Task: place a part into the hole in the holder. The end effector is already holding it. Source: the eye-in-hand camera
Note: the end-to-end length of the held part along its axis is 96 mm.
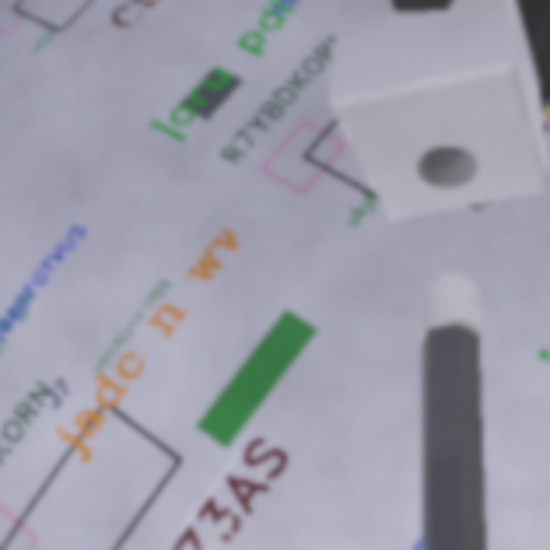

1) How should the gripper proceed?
It's lined up and straight, so push it straight in.

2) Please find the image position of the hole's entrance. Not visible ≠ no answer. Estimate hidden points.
(447, 167)

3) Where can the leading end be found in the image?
(449, 287)

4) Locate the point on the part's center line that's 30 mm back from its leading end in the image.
(452, 464)

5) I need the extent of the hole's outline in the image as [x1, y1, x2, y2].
[416, 146, 478, 188]

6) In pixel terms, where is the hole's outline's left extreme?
(416, 168)

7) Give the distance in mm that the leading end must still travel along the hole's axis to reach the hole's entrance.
25.6 mm

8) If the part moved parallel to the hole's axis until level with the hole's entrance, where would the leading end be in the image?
(446, 167)
